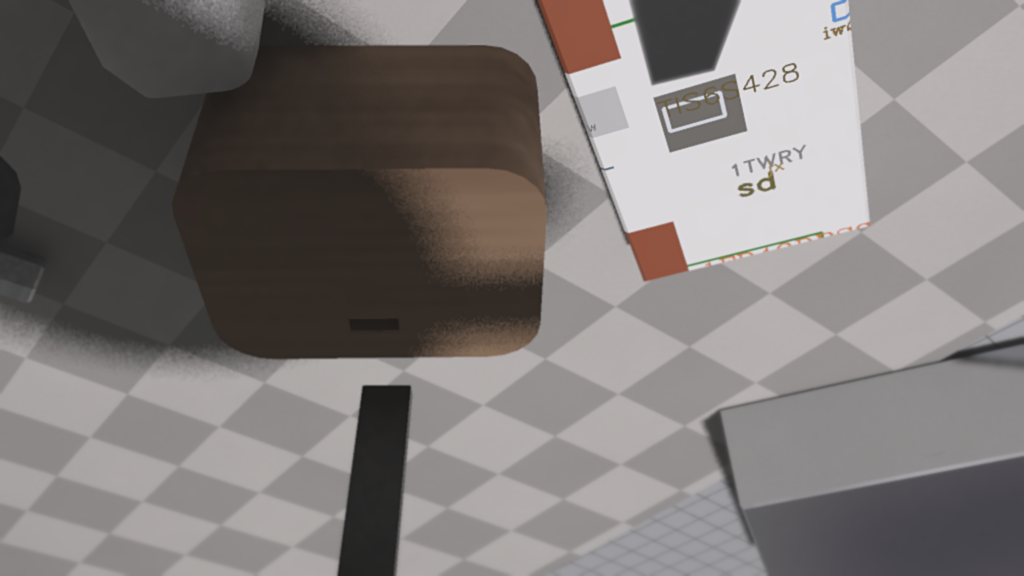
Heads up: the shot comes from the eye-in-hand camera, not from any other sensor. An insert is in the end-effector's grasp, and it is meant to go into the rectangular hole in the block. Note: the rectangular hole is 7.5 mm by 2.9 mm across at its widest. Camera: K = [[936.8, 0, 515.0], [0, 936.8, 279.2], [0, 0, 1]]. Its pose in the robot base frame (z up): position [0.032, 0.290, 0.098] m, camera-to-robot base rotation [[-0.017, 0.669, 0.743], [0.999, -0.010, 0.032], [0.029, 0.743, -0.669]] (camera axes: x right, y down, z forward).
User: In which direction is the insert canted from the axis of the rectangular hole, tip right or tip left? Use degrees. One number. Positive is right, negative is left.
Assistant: 2
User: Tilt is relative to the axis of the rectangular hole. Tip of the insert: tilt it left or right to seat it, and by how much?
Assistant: Left by 2°
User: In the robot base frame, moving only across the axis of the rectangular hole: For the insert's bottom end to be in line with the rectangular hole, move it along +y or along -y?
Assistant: -y
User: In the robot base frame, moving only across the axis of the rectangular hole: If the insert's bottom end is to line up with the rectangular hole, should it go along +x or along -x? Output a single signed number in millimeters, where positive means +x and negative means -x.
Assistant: -2
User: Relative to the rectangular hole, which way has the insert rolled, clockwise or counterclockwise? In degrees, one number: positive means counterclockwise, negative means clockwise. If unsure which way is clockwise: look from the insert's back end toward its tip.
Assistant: 1
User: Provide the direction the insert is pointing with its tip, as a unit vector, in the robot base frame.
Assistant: [0.00, 0.03, -1.00]
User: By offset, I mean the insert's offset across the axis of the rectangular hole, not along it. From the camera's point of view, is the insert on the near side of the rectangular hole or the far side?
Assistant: The far side.
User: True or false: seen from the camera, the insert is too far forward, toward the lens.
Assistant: False
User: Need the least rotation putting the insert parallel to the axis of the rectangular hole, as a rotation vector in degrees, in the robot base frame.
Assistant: [-2, 0, 0]
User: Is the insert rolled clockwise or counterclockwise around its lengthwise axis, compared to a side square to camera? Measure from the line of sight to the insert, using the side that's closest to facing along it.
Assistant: Counterclockwise
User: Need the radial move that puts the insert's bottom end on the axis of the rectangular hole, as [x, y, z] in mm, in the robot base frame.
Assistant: [-1.5, -2.6, 0.0]
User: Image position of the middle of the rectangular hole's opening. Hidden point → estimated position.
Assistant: (374,326)
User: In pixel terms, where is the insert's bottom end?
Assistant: (387,389)
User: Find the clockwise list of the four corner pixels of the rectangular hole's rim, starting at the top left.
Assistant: (348,320), (397,319), (399,331), (350,332)
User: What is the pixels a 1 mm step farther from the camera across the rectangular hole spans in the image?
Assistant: 4.1
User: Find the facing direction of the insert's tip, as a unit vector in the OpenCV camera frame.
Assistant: [0.00, -0.74, 0.67]
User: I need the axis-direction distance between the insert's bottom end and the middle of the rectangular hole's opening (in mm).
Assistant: 11 mm
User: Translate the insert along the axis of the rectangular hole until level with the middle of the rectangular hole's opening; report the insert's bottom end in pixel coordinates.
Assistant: (392,332)
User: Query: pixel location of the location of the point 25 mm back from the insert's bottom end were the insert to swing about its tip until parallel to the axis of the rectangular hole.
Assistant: (375,546)
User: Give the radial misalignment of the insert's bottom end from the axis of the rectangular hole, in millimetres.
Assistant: 3 mm
